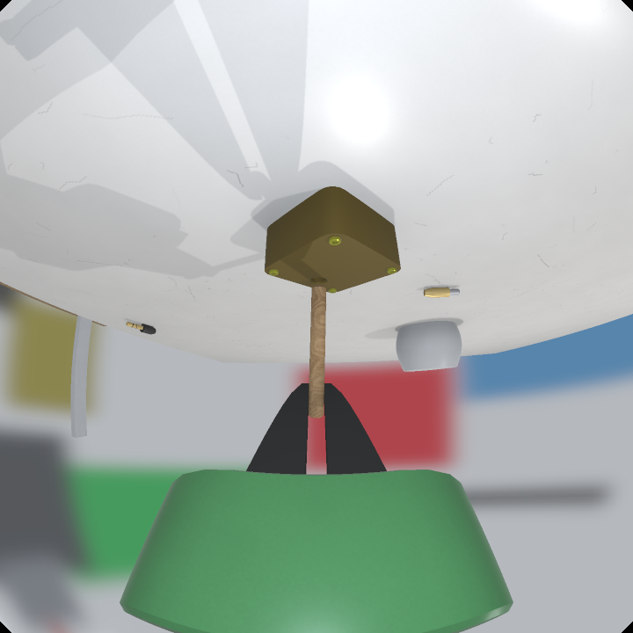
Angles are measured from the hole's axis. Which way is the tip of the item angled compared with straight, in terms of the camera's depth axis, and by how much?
Toward the camera, 2°
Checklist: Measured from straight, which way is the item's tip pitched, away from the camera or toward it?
The tip is pitched 2° toward the camera.
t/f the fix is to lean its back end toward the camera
true
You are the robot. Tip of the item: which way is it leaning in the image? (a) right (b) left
a
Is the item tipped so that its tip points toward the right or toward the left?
Its tip points toward the right.
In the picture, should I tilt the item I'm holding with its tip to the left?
Yes
